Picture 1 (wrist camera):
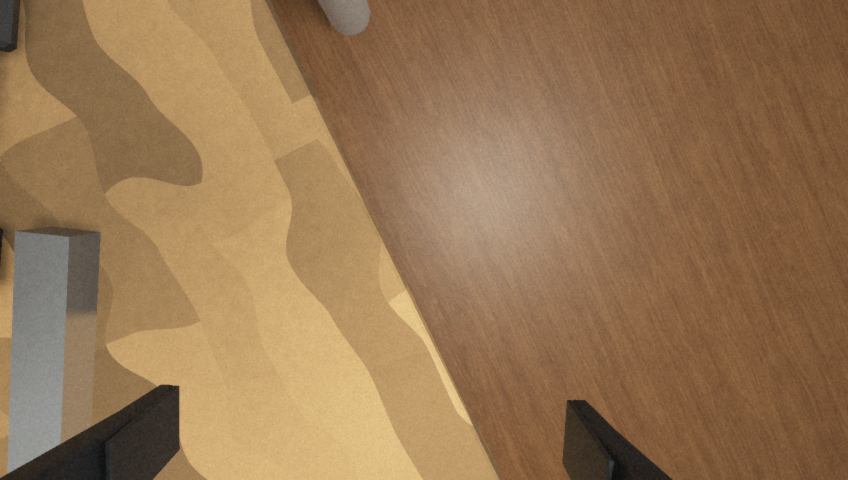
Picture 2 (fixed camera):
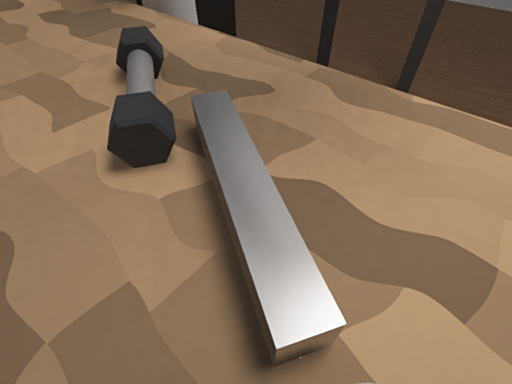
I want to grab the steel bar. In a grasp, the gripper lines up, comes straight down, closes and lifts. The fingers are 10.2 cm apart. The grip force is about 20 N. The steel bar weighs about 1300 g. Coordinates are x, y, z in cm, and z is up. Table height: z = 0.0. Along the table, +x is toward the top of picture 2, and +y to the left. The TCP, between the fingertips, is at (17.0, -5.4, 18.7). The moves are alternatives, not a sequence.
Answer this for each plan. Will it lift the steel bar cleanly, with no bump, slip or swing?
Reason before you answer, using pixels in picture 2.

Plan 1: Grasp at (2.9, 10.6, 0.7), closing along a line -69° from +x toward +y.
Open fingertips: (164, 221) and (314, 178)
Their height above the table: 0.7 cm
Way in: clear.
The fingers overlap it by 2.2 cm from their tips.
Width at the pads: 2.9 cm
Once gripped, the pads press on it head-on.
Weight: about 1300 g
Center of mass: (243, 188), 0.2 cm horizontally from the middle of where it's gripped
The pads can hold that.
Answer: Yes

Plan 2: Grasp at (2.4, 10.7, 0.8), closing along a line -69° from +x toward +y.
Open fingertips: (161, 226) and (314, 182)
Their height above the table: 0.8 cm
Way in: clear.
The fingers overlap it by 2.2 cm from their tips.
Width at the pads: 2.9 cm
Once gripped, the pads press on it head-on.
Weight: about 1300 g
Center of mass: (243, 188), 0.6 cm horizontally from the middle of where it's gripped
The pads can hold that.
Answer: Yes

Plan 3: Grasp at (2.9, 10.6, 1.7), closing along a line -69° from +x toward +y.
Open fingertips: (160, 209) and (315, 167)
Their height above the table: 1.7 cm
Way in: clear.
The fingers overlap it by 1.2 cm from their tips.
Width at the pads: 2.9 cm
Once gripped, the pads press on it head-on.
Weight: about 1300 g
Center of mass: (243, 188), 0.2 cm horizontally from the middle of where it's gripped
The pads can hold that.
Answer: Yes

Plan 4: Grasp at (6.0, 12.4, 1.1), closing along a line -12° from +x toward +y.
Open fingertips: (195, 217) and (237, 121)
Their height above the table: 1.1 cm
Way in: a finger hits the steel bar at (225, 99).
Answer: No

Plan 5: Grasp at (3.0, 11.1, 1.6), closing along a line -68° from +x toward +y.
Open fingertips: (153, 211) and (307, 166)
Their height above the table: 1.6 cm
Way in: clear.
The fingers overlap it by 1.4 cm from their tips.
Width at the pads: 2.9 cm
Once gripped, the pads press on it head-on.
Weight: about 1300 g
Center of mass: (243, 188), 0.2 cm horizontally from the middle of where it's gripped
The pads can hold that.
Answer: Yes

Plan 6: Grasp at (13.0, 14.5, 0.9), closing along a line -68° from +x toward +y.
Open fingertips: (143, 123) and (256, 98)
Their height above the table: 0.9 cm
Way in: a finger hits the dumbbell at (125, 95).
Answer: No
